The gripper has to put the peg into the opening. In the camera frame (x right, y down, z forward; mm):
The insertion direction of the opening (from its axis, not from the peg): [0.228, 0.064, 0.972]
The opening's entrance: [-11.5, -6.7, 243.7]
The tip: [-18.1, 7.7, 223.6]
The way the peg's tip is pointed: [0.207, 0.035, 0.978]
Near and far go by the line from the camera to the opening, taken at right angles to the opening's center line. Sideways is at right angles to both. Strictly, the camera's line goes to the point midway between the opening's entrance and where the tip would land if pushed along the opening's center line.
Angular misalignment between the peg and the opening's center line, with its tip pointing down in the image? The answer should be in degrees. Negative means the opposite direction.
-1

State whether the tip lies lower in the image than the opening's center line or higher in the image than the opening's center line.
Lower

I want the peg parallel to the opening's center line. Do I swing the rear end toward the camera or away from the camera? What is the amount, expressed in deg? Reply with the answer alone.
2 degrees away
